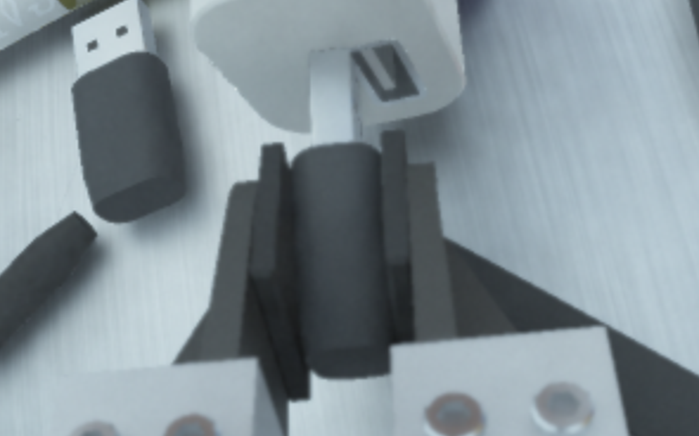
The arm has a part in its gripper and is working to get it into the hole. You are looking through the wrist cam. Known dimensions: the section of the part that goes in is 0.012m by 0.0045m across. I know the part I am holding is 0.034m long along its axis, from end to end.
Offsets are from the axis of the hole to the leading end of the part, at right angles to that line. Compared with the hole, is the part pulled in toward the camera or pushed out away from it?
Pulled in
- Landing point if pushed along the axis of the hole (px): [335, 72]
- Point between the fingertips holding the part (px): [345, 205]
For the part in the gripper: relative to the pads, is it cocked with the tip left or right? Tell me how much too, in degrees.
0 degrees
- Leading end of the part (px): [335, 75]
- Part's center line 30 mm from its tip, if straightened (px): [349, 331]
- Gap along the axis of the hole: 0 mm
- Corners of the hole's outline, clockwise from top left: [348, 52], [391, 43], [421, 94], [381, 102]
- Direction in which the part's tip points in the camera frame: [-0.09, -0.95, 0.30]
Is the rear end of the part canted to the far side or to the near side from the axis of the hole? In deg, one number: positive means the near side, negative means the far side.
0
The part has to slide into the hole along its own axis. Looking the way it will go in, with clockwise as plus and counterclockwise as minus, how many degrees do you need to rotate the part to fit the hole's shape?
-12°
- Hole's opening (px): [386, 74]
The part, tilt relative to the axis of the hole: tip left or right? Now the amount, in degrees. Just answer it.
0 degrees
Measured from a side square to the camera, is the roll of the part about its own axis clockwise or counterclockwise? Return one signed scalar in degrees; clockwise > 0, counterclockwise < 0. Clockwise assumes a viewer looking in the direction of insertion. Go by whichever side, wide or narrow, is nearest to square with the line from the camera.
-6
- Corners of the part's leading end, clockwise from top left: [307, 50], [348, 45], [361, 99], [323, 103]
